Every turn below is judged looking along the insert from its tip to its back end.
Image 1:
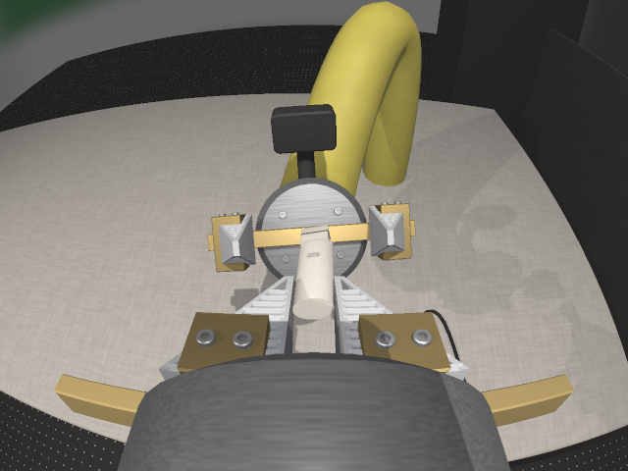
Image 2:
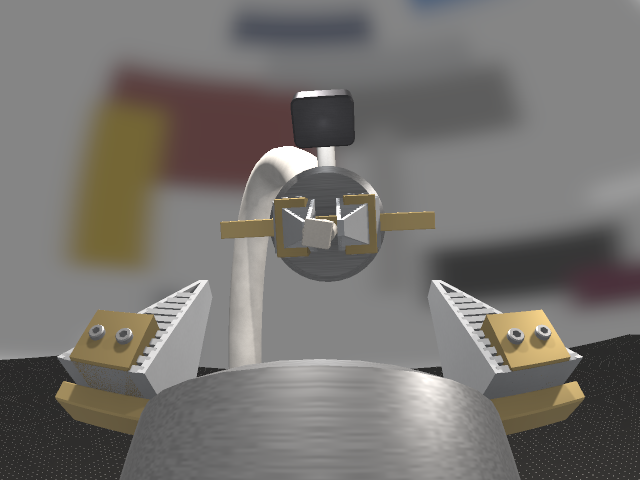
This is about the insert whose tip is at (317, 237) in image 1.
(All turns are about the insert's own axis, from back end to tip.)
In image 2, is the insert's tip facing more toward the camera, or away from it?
toward

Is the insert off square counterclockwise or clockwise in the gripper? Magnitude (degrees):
clockwise, 11°
